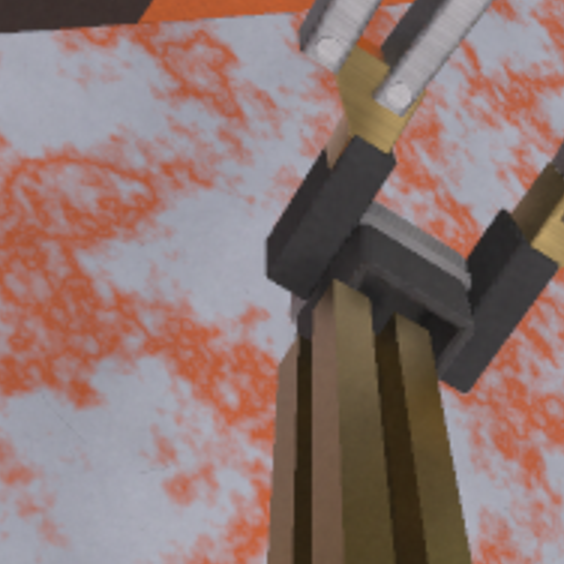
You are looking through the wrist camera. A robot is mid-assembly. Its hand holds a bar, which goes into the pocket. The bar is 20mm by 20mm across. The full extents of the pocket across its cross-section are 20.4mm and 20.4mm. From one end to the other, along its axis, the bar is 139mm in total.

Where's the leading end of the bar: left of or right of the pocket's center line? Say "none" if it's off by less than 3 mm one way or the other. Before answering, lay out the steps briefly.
Tip at x=352, y=348, pocket at x=384, y=346
Gap along the axis ≈ 6.1 mm
Pushed straight in, it lands at x=352, y=334
Its miss has a component of 31.3 px left
Scale that way ≈ 5.34 px/mm
Offset = 31.3 / 5.34 = 5.9 mm
Answer: left
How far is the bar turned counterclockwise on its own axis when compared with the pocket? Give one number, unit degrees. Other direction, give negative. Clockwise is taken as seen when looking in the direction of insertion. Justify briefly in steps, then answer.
Across its tip, its midline runs from x=305, y=322 to x=399, y=373
Matched to the pocket, that would run from x=306, y=321 to x=398, y=374
So it's rolled about 2° counterclockwise
Answer: 2
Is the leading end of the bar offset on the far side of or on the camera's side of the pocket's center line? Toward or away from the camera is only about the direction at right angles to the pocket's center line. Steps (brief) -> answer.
Tip at x=352, y=348, pocket at x=384, y=346
Gap along the axis ≈ 6.1 mm
Pushed straight in, it lands at x=352, y=334
Its miss has a component of 14.1 px towards the camera
Scale that way ≈ 4.88 px/mm
Offset = 14.1 / 4.88 = 2.9 mm
Answer: camera's side
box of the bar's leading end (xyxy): [278, 278, 428, 414]
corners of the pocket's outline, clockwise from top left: x=368, y=275, x=460, y=330, x=399, y=412, x=309, y=361
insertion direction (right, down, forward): [-0.01, -0.49, 0.87]
